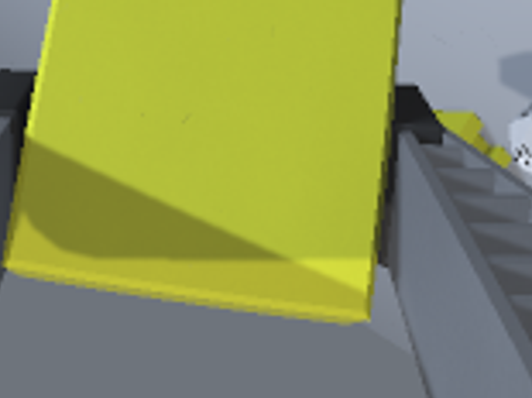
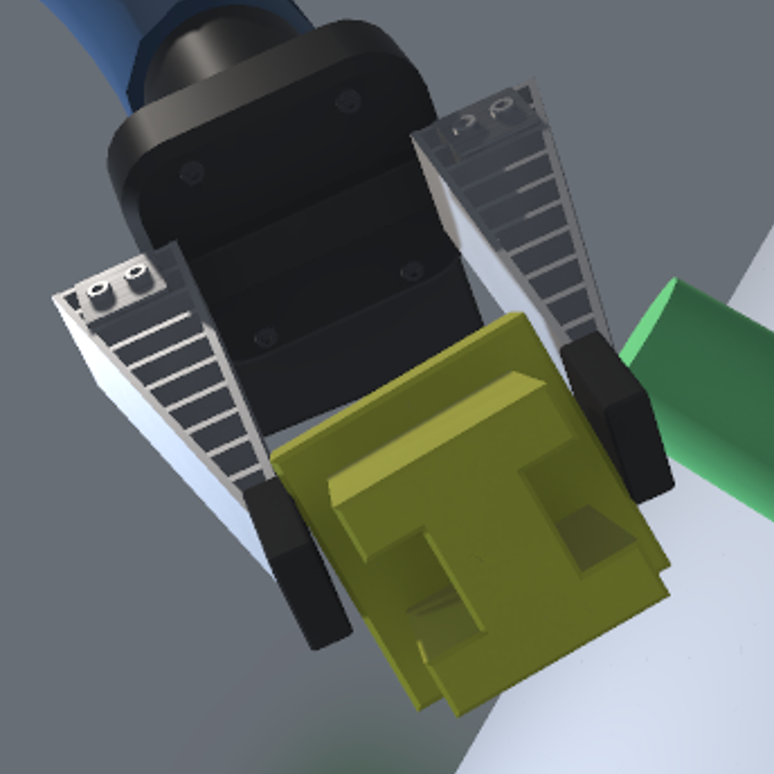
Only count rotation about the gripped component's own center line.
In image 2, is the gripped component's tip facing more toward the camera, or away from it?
toward

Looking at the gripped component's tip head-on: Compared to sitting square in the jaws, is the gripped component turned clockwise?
no

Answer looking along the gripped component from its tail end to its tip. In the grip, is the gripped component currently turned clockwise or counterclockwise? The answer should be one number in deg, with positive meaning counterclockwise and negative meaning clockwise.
-6
